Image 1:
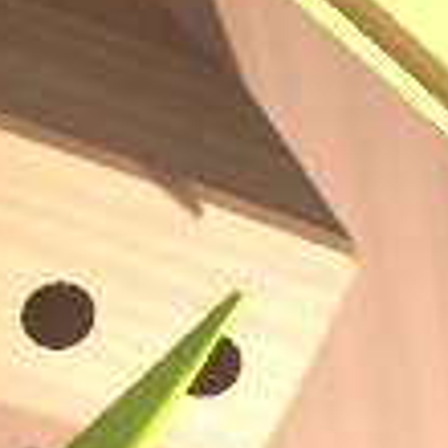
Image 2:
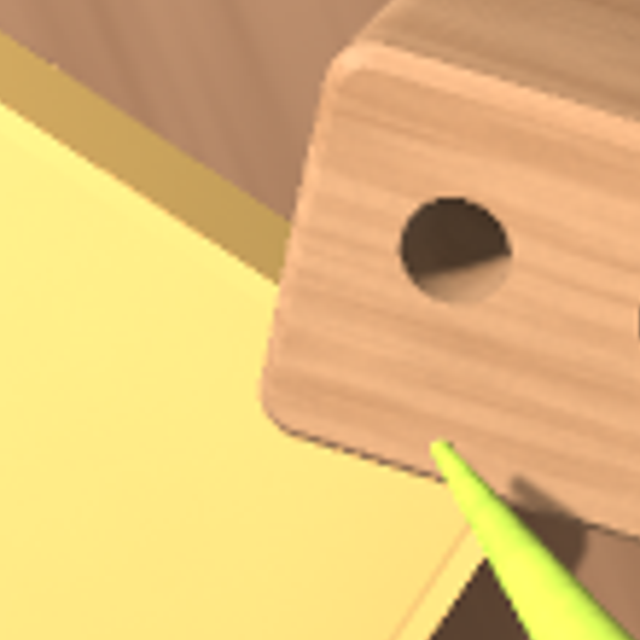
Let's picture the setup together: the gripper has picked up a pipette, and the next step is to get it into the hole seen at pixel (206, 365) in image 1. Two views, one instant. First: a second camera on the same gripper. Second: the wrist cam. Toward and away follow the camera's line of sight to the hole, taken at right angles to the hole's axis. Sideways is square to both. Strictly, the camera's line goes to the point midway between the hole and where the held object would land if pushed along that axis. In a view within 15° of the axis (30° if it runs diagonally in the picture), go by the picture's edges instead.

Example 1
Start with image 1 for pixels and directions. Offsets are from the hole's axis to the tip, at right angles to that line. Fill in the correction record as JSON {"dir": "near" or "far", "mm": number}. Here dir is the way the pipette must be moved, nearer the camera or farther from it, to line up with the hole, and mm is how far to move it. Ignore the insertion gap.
{"dir": "far", "mm": 10.2}
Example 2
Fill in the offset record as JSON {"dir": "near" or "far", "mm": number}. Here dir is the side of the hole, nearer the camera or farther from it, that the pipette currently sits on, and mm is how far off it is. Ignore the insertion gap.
{"dir": "near", "mm": 10.2}
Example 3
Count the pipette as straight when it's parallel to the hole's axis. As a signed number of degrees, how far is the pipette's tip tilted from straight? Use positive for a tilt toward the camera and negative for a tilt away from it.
-15.1°
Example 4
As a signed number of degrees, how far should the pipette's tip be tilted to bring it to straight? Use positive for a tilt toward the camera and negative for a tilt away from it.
+15.1°
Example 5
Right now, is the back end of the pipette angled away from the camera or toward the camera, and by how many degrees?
Toward the camera, 15.1 degrees
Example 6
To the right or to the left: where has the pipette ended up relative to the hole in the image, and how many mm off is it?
To the right, 5.9 mm
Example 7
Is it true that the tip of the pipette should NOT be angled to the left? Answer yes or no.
no
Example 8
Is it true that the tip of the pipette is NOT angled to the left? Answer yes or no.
yes
